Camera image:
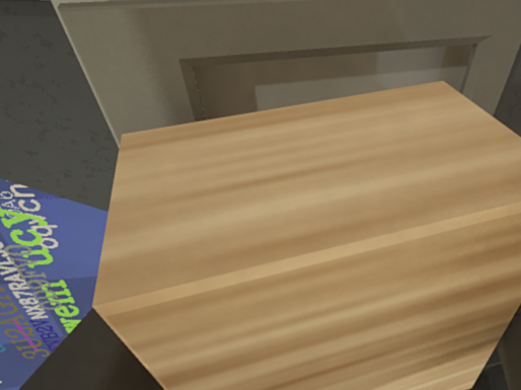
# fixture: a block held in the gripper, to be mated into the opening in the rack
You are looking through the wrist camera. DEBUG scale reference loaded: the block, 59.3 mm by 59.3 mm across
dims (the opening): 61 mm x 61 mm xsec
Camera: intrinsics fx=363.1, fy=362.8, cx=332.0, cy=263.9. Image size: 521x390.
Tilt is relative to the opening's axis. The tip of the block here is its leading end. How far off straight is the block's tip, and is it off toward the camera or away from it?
2.9°, away from the camera
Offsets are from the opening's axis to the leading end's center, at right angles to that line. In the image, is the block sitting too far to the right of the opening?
No
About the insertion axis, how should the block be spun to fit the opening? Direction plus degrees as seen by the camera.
CW 3.0°
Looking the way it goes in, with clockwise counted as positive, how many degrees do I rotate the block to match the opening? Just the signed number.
+3.0
